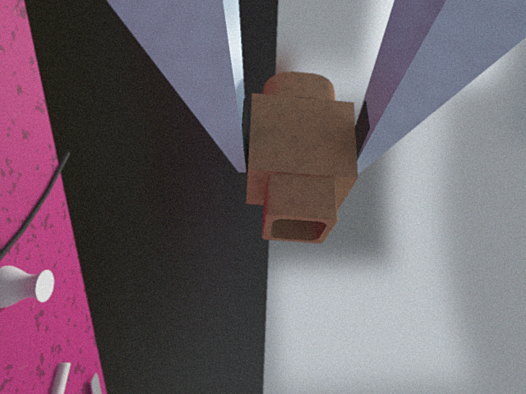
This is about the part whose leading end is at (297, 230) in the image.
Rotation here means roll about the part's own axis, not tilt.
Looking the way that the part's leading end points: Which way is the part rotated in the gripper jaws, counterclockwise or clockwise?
Counterclockwise

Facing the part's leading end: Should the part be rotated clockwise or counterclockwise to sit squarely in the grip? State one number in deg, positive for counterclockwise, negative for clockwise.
4
